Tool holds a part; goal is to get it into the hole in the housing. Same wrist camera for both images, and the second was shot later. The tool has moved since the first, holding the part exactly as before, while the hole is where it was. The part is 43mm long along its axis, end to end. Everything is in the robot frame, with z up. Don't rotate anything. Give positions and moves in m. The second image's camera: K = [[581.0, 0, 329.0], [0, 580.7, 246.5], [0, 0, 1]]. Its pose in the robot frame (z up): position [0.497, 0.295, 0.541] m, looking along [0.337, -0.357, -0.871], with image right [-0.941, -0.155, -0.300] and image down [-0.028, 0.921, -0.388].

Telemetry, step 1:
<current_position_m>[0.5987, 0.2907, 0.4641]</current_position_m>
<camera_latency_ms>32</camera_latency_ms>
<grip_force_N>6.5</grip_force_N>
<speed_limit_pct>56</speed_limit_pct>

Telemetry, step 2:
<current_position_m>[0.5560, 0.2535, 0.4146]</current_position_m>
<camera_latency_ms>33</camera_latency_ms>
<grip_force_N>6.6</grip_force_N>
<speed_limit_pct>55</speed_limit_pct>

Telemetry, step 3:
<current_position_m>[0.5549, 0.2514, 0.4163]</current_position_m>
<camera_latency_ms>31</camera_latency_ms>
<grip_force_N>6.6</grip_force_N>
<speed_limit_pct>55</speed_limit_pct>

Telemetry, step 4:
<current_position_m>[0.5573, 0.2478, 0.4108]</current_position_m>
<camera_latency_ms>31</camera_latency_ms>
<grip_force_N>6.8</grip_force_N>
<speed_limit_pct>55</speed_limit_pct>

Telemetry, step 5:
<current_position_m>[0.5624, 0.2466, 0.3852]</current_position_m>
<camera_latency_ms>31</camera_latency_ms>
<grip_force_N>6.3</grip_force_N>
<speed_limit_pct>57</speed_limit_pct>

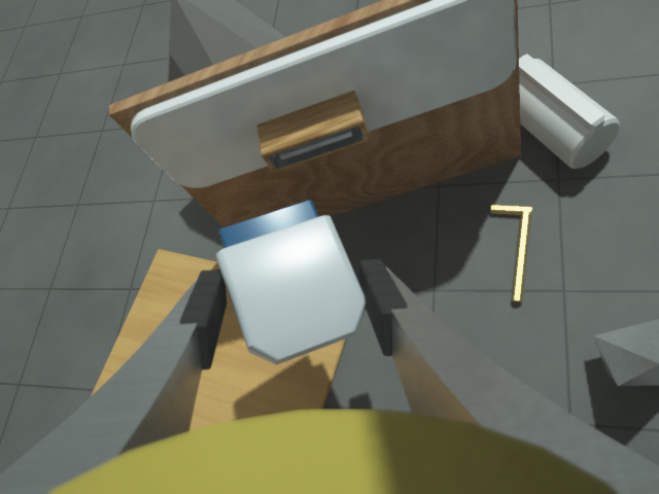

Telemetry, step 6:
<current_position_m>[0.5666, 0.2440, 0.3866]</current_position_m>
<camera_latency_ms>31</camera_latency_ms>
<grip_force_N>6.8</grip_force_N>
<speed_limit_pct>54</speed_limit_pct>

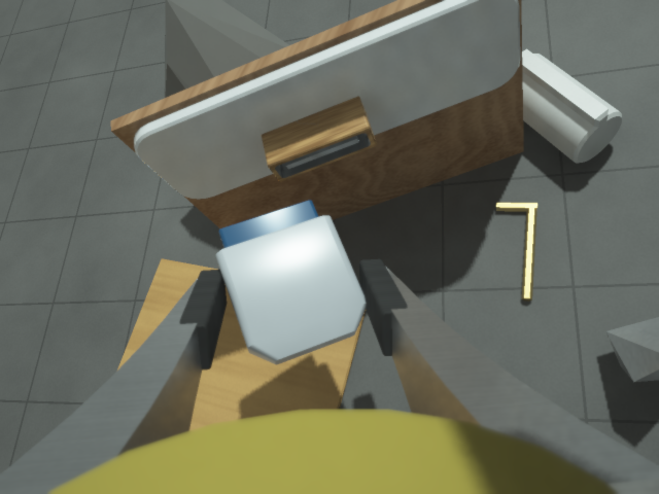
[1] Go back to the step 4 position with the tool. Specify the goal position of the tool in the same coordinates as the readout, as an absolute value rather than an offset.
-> [0.5573, 0.2478, 0.4108]
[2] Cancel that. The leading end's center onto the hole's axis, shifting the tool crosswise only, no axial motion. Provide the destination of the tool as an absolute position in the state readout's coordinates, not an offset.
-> [0.5462, 0.2356, 0.3872]
